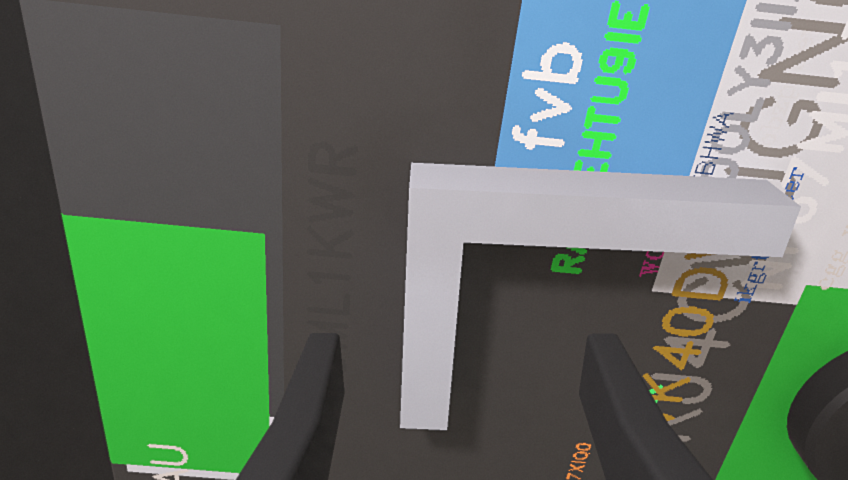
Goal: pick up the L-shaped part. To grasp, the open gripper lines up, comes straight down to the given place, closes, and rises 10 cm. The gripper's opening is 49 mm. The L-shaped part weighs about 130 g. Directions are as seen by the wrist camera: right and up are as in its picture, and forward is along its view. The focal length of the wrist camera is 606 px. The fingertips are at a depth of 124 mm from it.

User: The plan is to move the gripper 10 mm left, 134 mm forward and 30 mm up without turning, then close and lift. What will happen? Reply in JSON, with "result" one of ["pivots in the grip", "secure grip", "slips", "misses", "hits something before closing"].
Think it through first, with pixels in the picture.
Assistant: Open fingertips: [361, 229] and [476, 229]
Their height above the table: 3 mm
Way in: a finger hits the L-shaped part at [497, 239].
Answer: {"result": "hits something before closing"}

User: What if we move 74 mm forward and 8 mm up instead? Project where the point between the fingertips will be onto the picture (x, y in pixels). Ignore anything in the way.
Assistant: [447, 294]

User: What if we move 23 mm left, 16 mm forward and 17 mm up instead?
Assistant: [357, 276]
